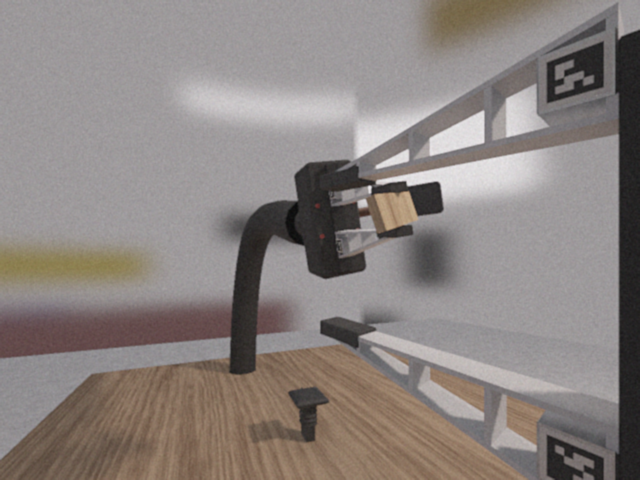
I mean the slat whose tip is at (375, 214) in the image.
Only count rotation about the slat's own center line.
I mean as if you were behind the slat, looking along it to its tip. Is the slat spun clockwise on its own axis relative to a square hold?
yes
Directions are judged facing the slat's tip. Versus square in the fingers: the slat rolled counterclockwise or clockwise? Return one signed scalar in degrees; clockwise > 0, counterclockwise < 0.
-11
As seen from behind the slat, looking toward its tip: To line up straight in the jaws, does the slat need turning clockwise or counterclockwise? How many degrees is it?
11° counterclockwise
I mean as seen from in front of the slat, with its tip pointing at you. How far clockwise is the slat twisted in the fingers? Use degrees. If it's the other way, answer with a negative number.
-11
